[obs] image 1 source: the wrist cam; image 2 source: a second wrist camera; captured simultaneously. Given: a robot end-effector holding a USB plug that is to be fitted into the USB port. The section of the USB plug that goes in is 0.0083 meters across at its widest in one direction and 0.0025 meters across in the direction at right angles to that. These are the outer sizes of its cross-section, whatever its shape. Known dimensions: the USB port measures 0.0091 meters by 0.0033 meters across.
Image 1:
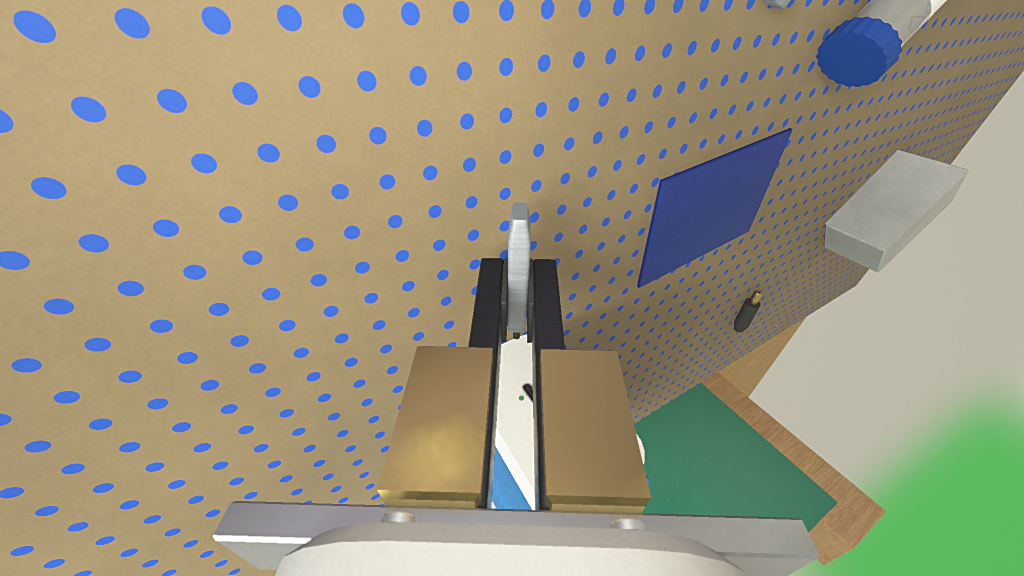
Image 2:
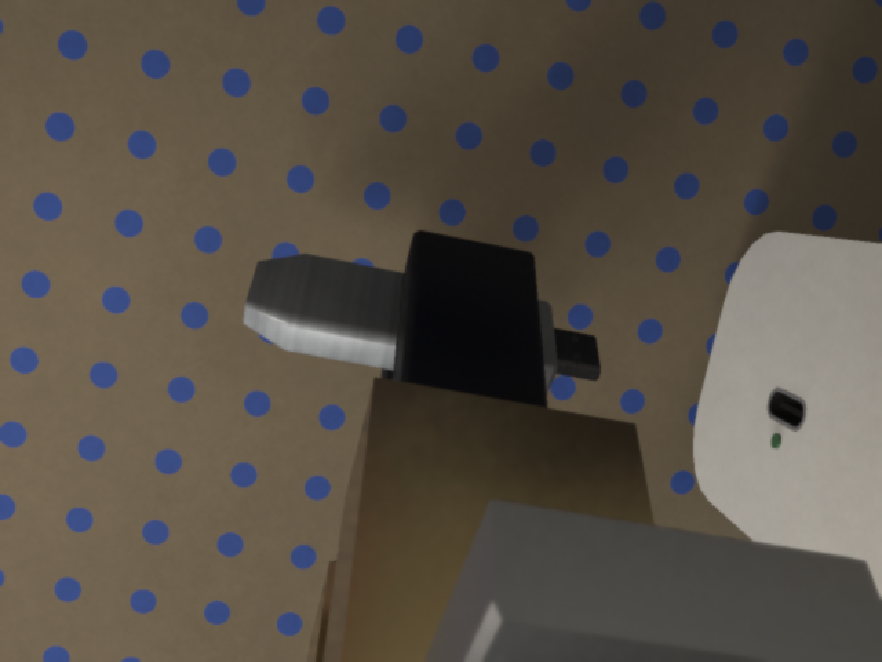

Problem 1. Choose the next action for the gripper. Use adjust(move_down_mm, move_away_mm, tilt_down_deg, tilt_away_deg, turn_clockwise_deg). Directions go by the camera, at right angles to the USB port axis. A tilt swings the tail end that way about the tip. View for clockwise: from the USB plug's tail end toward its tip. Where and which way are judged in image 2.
adjust(2.0, -11.7, 0, 0, -32)
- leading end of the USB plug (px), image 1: (516, 331)
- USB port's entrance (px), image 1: (531, 393)
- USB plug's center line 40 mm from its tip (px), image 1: (519, 236)
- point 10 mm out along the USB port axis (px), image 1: (532, 377)
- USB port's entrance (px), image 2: (786, 408)
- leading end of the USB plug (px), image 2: (596, 358)
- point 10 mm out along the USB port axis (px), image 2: (714, 395)
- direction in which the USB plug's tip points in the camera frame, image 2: [0.97, 0.19, 0.13]
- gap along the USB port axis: 22.7 mm
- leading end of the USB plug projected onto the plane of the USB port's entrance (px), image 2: (747, 386)
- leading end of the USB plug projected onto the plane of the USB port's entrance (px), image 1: (515, 370)

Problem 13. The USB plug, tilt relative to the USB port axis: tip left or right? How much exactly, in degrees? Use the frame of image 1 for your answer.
0°
